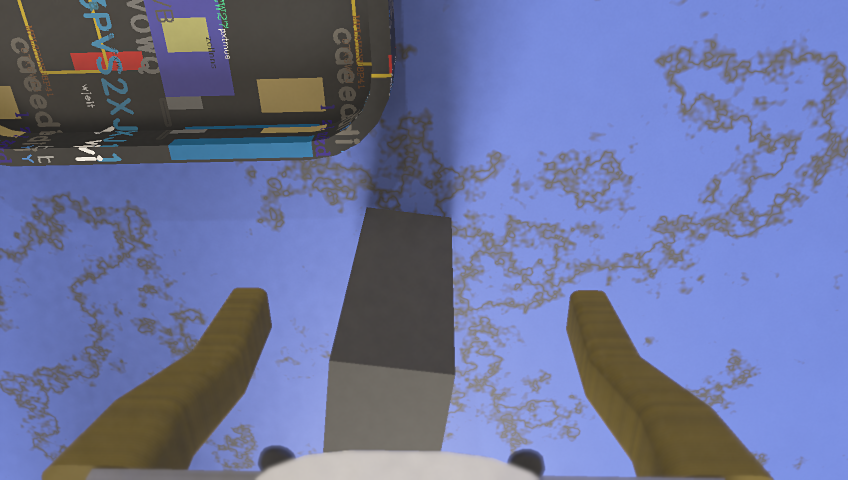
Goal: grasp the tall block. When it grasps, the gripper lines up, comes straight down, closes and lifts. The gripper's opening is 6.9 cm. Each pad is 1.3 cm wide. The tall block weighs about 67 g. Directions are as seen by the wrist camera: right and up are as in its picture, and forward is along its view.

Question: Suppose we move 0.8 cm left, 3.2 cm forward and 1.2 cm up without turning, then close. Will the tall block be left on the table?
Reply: Yes.

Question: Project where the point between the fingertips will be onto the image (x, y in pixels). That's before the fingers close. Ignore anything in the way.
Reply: (391, 256)

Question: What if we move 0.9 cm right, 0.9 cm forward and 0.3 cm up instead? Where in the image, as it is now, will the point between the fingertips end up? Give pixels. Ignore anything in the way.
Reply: (456, 297)

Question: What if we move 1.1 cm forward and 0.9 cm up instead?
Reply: (418, 269)

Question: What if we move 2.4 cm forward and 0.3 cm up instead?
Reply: (418, 291)

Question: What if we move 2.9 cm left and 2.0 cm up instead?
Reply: (292, 227)

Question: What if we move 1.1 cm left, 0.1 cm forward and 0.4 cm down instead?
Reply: (372, 327)

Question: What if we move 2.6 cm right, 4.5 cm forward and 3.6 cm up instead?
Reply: (506, 174)
